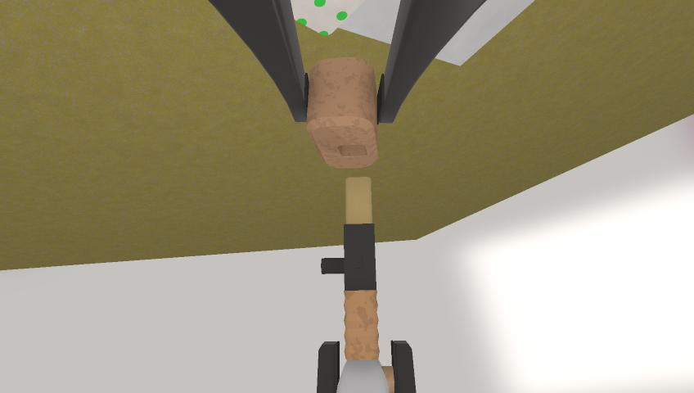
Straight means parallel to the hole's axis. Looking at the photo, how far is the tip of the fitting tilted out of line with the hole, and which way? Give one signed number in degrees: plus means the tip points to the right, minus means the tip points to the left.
-2°

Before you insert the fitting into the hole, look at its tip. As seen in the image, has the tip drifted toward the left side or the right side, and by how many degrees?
The left side, 2 degrees

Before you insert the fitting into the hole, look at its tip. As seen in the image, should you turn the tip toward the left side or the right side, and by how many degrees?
The right side, 2 degrees

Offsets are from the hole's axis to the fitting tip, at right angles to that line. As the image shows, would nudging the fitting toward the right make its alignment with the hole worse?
Yes

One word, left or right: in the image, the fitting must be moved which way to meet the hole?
left

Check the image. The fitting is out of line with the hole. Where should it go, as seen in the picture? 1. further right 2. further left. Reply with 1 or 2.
2

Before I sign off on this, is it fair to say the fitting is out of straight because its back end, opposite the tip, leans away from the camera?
Yes

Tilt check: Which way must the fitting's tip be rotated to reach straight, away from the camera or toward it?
The tip must be rotated 2° away from the camera.

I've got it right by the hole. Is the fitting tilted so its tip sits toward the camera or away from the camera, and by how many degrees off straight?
Tip toward the camera, 2°

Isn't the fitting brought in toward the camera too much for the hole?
No

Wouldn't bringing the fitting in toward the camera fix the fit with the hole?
Yes

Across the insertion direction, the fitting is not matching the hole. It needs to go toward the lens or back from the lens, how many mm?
Toward the lens, 9.4 mm.
